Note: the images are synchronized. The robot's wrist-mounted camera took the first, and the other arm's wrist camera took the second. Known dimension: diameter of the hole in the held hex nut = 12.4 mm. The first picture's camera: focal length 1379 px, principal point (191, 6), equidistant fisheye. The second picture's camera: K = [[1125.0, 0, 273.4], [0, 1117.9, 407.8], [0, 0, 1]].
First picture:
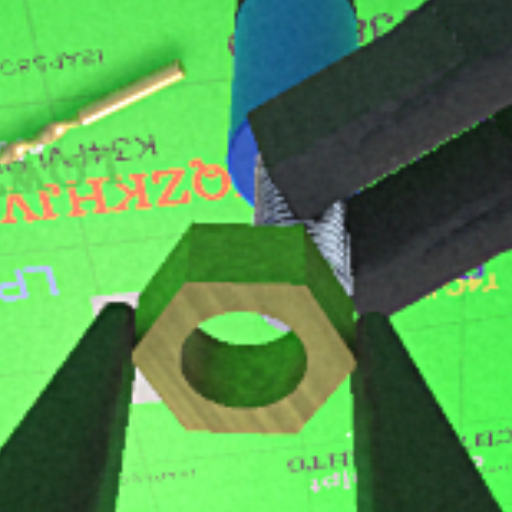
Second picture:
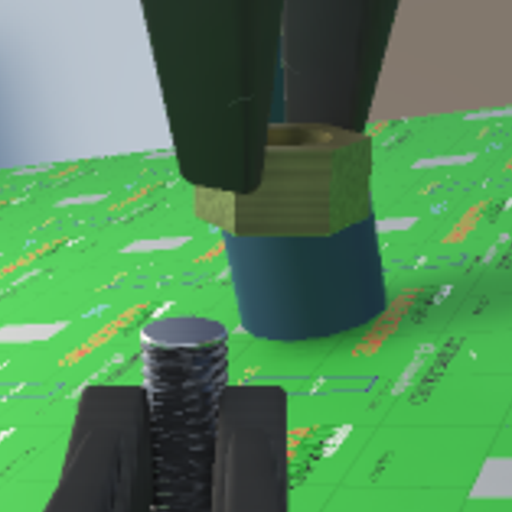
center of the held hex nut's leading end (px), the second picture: (281, 217)
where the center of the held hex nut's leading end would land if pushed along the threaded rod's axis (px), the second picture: (281, 329)
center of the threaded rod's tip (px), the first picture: (301, 297)
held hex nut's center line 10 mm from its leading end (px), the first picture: (243, 360)
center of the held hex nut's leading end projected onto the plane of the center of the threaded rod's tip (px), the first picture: (249, 217)
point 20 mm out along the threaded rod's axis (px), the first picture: (302, 412)
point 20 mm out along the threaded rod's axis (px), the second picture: (178, 179)

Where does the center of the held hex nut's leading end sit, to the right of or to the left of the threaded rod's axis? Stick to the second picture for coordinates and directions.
right
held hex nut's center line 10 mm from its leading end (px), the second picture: (282, 138)

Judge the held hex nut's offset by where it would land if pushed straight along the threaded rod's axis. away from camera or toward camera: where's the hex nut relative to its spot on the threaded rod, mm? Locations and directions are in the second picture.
toward camera, 0.7 mm

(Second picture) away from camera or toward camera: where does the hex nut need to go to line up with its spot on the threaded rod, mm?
away from camera, 0.7 mm
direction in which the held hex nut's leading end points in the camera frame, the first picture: [0.06, -0.43, 0.90]

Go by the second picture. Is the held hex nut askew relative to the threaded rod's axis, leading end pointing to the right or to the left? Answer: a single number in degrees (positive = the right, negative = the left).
0
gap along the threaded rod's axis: 15.1 mm

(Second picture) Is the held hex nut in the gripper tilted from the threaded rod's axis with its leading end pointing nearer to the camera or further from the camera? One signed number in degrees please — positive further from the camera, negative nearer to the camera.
0

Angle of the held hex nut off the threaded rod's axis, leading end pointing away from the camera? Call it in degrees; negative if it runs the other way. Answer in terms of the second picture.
0
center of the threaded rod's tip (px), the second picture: (183, 329)
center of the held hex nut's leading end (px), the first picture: (246, 298)
